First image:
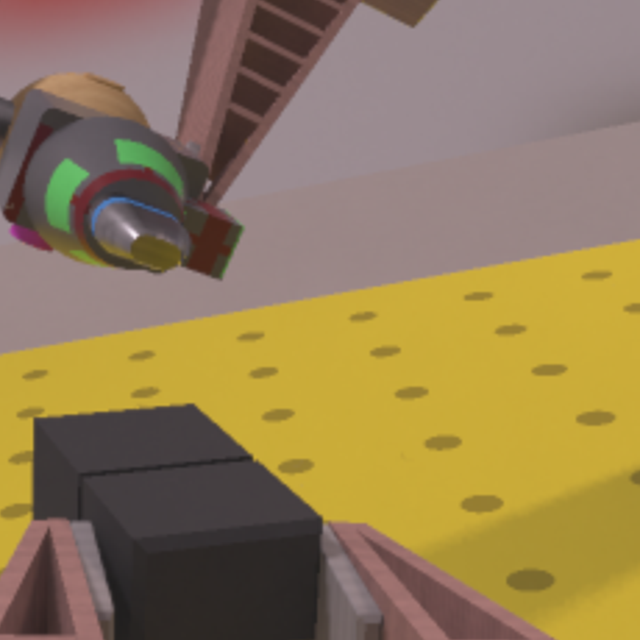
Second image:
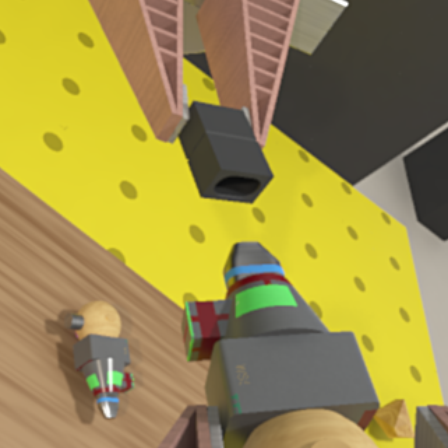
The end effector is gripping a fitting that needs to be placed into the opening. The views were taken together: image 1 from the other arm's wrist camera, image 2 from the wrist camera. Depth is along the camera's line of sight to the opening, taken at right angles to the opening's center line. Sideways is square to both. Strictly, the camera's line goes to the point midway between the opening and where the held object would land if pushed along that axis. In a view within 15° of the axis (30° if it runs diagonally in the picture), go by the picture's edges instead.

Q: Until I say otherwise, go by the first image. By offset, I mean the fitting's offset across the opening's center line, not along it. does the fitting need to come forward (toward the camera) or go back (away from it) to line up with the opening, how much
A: forward, 3.9 mm
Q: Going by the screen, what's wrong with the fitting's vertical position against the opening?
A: It's high
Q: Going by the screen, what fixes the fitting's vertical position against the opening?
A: Bring it lower
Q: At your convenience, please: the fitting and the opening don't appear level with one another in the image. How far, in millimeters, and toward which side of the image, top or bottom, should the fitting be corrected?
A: Toward the bottom, 18.9 mm
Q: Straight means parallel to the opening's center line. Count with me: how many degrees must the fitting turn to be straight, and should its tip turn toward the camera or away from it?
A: 5 degrees, away from the camera.
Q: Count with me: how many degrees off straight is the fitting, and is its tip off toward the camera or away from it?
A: 5 degrees, toward the camera.
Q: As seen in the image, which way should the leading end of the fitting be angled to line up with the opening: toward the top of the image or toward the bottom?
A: top
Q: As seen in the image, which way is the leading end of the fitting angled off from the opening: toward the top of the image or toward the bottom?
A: bottom
